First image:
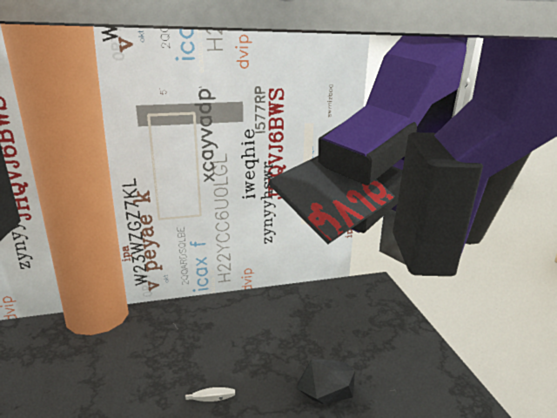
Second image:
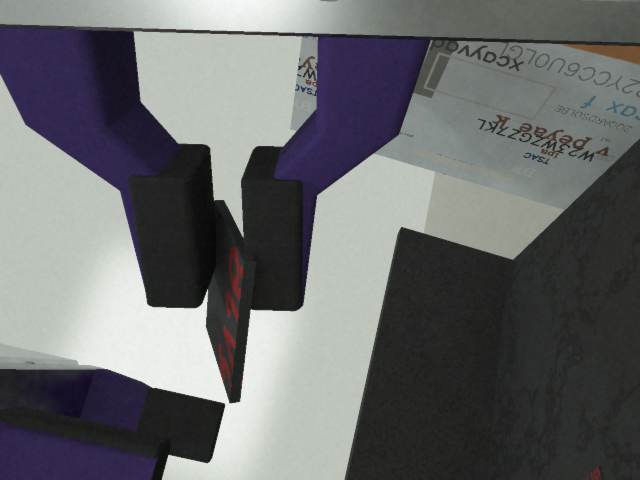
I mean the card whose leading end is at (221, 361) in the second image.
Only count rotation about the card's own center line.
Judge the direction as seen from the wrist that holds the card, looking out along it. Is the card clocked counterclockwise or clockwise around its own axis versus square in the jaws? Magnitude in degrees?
counterclockwise, 22 deg
